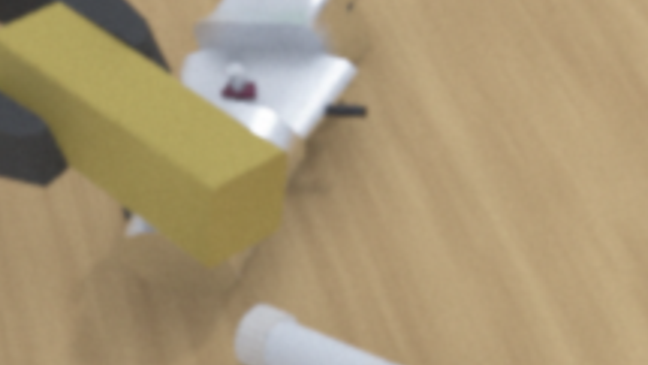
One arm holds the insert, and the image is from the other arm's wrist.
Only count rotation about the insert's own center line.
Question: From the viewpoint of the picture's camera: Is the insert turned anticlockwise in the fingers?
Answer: No
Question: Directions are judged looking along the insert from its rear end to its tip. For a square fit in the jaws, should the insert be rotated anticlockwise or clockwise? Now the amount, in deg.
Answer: Clockwise, 20.9 degrees
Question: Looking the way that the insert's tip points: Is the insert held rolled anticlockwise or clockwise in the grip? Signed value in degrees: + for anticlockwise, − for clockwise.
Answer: 20.9
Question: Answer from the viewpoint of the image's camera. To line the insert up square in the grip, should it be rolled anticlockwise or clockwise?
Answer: Anticlockwise
